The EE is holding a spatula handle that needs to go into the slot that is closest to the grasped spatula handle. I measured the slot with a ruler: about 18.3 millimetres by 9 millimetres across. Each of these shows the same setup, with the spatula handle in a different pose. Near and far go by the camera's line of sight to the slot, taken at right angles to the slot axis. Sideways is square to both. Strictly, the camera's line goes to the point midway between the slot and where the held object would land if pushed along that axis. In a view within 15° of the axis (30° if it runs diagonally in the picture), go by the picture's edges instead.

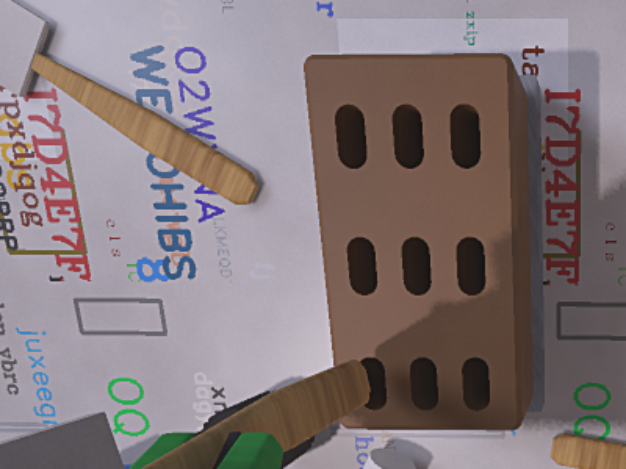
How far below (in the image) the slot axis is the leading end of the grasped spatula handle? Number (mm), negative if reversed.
-3
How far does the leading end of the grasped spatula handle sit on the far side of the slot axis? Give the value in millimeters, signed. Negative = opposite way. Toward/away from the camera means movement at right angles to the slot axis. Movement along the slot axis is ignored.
-2
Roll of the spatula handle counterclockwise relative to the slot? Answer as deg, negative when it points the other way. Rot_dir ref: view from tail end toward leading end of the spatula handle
9
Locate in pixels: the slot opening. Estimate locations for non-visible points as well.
(372, 383)
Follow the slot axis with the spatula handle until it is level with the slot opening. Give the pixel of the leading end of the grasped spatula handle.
(371, 374)

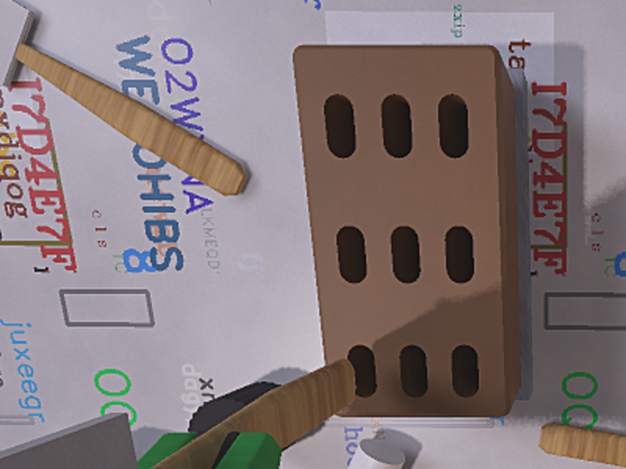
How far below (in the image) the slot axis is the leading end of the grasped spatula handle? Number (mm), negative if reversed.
0
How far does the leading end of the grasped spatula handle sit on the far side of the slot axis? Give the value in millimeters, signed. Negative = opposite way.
0
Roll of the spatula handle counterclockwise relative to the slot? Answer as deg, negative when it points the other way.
0
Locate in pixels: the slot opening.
(362, 371)
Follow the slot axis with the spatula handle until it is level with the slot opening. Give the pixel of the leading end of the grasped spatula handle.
(362, 371)
